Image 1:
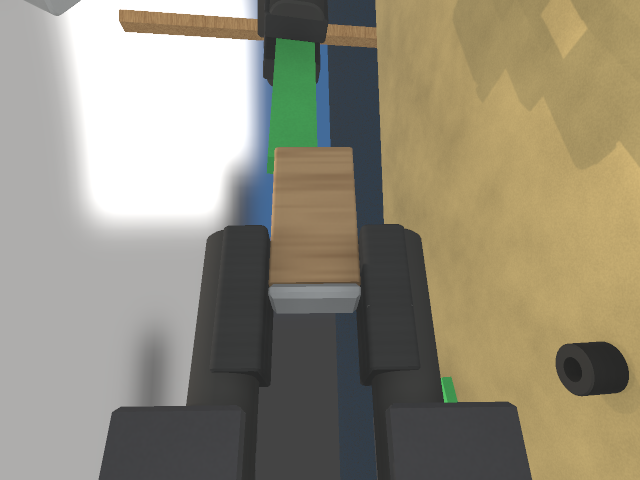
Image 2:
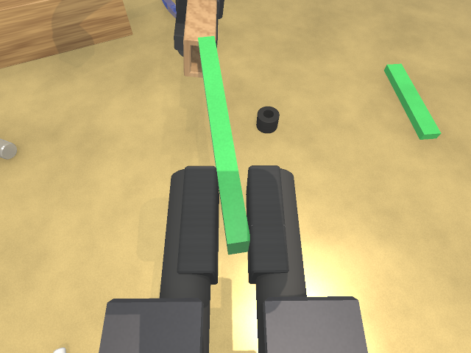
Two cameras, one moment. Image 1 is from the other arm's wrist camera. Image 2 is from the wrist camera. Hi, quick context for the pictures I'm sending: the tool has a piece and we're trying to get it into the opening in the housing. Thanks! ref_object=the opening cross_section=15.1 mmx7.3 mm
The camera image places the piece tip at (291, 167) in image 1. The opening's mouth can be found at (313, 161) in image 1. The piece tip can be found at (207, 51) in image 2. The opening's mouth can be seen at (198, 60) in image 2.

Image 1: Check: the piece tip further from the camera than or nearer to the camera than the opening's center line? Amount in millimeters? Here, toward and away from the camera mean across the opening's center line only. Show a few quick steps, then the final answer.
Image 1: tip at (291, 167), opening at (313, 161)
Image 2: tip at (207, 51), opening at (198, 60)
Let g be the gap along the axis, d the offset away from image 1's camera, and s the offset to the right in image 1
s ≈ -6.5 mm
In image 1 it looks -1.6 mm out along the axis: 0.79 g - 0.61 d - 0.02 s = -1.6
In image 2 it looks 3.5 mm across the axis (right is positive): 1.0 d + 0.05 s = 3.5
Solving: g = 0.8 mm, d = 3.8 mm
Answer: 3.8 mm further
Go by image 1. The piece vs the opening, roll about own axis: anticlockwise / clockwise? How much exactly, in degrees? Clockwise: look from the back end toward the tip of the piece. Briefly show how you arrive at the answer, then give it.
Across its tip, its midline runs from (267, 165) to (316, 169)
Matched to the opening, that would run from (267, 167) to (316, 167)
So it's rolled about 8° anticlockwise
Answer: 8° anticlockwise
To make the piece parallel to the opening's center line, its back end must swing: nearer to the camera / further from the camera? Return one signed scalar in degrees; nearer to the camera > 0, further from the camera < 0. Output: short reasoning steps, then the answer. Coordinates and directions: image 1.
Tip at (291, 167)
50 mm back along its center line: (294, 71)
If it were straight, that would be at (294, 53)
The difference has a component of 16.3 px further from the camera
At about 2.29 px/mm, that's 16.3 / 2.29 = 7.1 mm
Its back end leans asin(7.1 / 50) = 8° that way, so its tip points nearer to the camera
Answer: 8
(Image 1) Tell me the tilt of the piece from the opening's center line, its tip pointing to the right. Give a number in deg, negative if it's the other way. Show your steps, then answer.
Tip at (291, 167)
50 mm back along its center line: (294, 71)
If it were straight, that would be at (294, 53)
The difference has a component of 0.4 px to the left
At about 2.75 px/mm, that's 0.4 / 2.75 = 0.1 mm
Its back end leans asin(0.1 / 50) = 0° that way
Answer: 0
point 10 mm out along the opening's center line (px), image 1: (313, 135)
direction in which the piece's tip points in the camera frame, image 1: [0.02, 0.82, -0.58]
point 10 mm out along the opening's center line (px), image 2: (197, 76)
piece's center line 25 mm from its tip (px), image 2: (214, 94)
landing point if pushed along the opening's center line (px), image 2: (207, 49)
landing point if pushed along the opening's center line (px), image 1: (291, 169)
